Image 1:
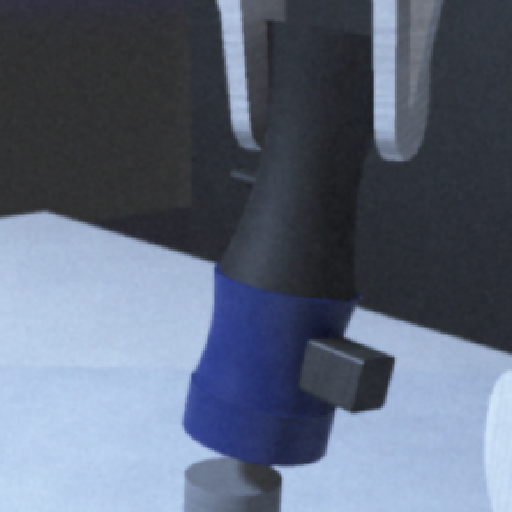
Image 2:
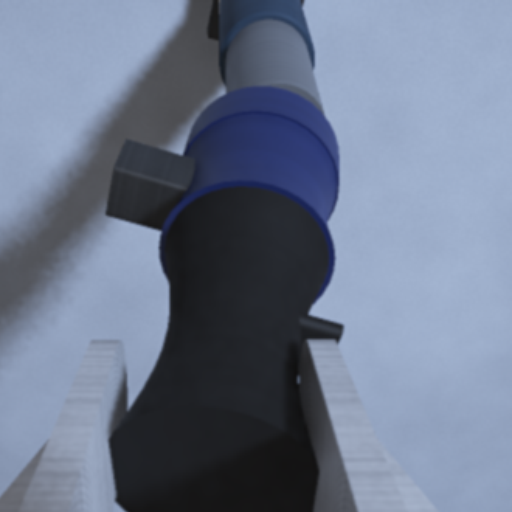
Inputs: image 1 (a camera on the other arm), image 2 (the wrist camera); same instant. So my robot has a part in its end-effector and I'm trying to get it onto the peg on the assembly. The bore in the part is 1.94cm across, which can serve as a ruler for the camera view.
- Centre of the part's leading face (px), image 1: (253, 436)
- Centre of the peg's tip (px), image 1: (233, 475)
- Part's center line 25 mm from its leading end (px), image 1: (282, 302)
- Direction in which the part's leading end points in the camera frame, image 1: [-0.17, 0.93, 0.32]
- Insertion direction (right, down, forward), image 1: [-0.04, 0.95, 0.31]
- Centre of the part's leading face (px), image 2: (261, 160)
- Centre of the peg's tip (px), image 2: (276, 133)
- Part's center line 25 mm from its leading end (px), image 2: (248, 243)
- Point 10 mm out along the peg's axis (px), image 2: (279, 158)
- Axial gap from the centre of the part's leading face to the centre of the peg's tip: 7.8 mm
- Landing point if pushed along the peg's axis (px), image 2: (260, 140)
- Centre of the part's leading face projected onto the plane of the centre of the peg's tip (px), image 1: (251, 477)

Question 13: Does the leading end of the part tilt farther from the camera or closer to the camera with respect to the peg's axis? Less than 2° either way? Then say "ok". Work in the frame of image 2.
Closer

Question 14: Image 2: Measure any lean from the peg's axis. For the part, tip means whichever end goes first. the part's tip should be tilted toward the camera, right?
no

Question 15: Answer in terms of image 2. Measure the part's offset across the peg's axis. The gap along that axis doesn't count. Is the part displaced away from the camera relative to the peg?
Yes

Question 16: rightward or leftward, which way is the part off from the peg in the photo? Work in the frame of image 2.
leftward
